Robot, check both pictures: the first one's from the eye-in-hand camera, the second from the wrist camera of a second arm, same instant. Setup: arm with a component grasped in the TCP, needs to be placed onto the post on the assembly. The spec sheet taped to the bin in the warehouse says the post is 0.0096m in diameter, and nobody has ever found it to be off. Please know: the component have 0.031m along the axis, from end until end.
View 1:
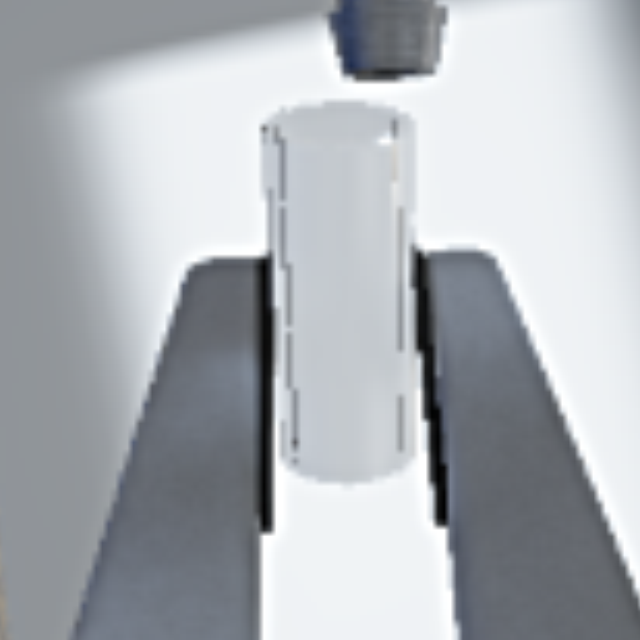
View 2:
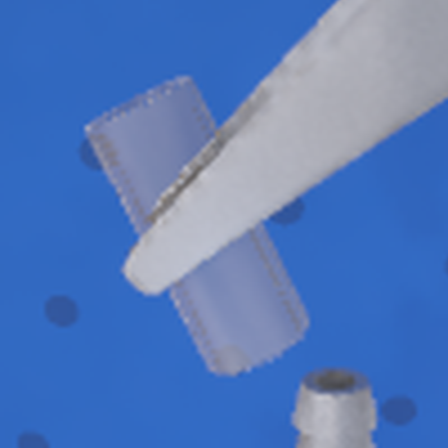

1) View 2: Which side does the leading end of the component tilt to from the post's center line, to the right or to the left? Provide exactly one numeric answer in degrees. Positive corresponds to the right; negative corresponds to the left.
24

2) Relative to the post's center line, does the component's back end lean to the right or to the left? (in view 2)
Left

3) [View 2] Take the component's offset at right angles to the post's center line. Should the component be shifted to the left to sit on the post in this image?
No

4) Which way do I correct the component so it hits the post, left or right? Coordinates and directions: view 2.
right

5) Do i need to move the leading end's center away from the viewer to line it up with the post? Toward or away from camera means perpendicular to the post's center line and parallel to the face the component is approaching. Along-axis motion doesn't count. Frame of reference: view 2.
No

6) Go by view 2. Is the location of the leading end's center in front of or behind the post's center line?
Behind

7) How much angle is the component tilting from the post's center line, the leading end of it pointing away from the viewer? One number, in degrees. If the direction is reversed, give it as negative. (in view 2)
-1

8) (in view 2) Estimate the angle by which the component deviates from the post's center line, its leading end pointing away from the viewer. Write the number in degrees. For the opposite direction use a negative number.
-1
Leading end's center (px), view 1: (337, 121)
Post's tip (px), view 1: (390, 73)
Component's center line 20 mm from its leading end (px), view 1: (344, 340)
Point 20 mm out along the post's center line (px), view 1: (402, 331)
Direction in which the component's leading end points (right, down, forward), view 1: [-0.04, -0.89, -0.46]
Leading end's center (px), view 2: (259, 345)
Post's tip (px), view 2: (335, 381)
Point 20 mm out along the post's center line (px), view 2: (336, 207)
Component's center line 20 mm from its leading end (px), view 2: (181, 190)
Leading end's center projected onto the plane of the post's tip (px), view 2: (260, 366)
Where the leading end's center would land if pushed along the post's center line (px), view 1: (335, 90)
